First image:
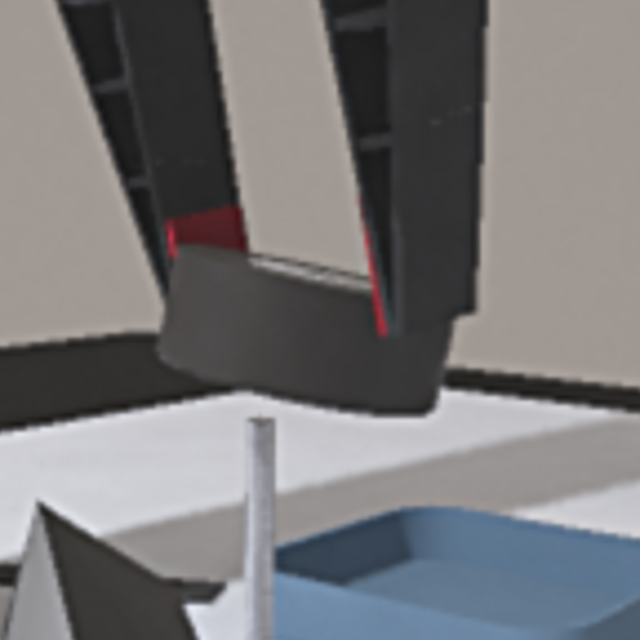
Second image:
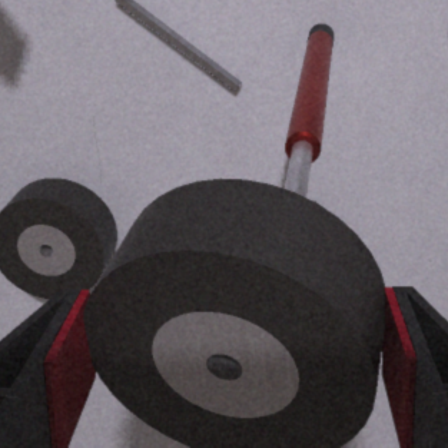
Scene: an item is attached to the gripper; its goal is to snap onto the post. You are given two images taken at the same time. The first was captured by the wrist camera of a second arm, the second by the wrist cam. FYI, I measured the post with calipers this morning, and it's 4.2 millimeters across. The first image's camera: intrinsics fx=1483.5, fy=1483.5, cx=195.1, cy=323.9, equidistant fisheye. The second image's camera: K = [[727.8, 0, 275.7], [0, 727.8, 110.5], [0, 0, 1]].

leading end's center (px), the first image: (295, 382)
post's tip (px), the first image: (261, 418)
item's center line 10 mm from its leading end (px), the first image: (310, 312)
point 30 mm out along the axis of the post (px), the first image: (263, 206)
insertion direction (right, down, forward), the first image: [0.00, 0.99, 0.11]
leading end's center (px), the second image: (253, 284)
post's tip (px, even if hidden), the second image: (285, 251)
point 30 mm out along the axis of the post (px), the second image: (262, 393)
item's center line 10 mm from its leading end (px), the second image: (235, 335)
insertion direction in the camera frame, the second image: [0.10, -0.37, 0.92]
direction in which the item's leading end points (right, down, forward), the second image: [0.22, -0.51, 0.83]
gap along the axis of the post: 5.5 mm
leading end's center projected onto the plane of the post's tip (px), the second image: (257, 263)
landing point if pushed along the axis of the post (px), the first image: (295, 421)
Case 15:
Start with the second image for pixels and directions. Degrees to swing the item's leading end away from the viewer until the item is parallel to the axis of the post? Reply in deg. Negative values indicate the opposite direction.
+10
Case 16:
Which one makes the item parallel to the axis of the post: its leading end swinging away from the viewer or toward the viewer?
away
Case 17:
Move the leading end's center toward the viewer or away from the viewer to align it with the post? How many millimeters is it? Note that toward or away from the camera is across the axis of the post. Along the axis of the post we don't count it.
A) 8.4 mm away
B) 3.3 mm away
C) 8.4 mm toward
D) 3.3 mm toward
D
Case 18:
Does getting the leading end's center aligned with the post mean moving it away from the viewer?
no
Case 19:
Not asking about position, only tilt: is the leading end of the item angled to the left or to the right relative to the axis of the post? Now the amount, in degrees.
5° right
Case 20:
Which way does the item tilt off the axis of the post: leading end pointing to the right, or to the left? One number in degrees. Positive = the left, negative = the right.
-5
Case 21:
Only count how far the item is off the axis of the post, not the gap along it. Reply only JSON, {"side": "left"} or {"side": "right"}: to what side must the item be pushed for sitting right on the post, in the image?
{"side": "right"}
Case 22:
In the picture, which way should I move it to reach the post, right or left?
right
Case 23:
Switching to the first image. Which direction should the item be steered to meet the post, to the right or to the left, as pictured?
It should be steered to the left.
